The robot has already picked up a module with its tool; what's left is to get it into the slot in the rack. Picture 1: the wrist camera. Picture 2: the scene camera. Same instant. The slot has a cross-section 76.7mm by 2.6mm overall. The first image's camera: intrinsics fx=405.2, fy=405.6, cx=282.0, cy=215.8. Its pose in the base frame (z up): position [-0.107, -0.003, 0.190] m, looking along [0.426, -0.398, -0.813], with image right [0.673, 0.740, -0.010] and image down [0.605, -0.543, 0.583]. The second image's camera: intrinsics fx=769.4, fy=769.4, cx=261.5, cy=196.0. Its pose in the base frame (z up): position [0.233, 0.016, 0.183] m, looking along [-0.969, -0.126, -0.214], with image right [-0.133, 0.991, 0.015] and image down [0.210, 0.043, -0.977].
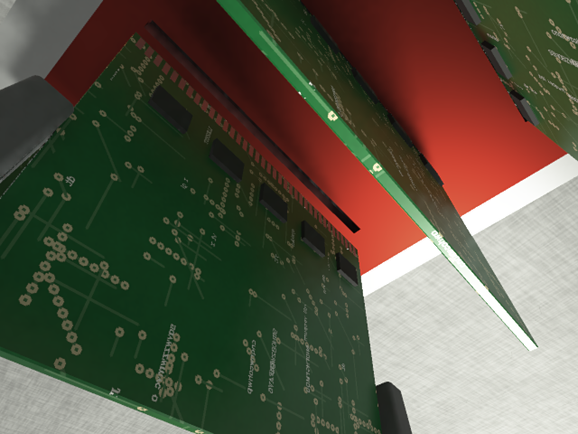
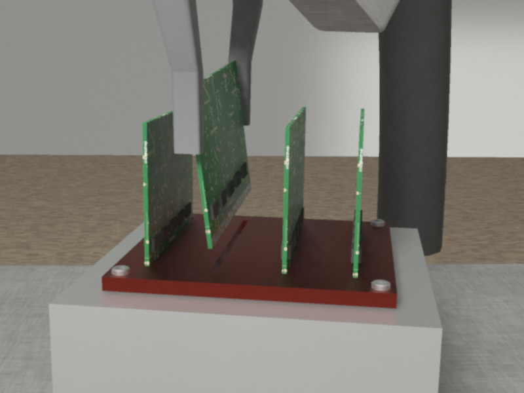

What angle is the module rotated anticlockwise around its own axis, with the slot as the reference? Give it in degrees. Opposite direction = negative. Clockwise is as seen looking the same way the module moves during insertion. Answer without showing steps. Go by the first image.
-3
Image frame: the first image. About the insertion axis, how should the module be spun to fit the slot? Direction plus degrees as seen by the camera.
CCW 3°
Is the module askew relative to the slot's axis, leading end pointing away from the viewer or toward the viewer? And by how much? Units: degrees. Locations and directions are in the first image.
8° toward
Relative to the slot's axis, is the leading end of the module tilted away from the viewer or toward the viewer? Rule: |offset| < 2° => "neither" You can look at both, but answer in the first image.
toward
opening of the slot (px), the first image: (268, 143)
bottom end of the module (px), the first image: (267, 164)
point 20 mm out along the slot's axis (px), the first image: (265, 183)
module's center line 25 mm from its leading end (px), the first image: (259, 243)
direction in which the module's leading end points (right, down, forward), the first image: [0.03, -0.69, 0.72]
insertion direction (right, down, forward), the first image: [0.01, -0.58, 0.81]
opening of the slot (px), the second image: (232, 242)
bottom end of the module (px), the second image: (232, 216)
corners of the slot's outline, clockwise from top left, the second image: (242, 220), (248, 220), (218, 269), (211, 268)
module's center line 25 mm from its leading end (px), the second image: (224, 158)
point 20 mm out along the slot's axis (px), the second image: (232, 195)
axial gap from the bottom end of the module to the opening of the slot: 11.3 mm
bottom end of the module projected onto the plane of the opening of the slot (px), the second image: (232, 242)
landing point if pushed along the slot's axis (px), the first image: (268, 143)
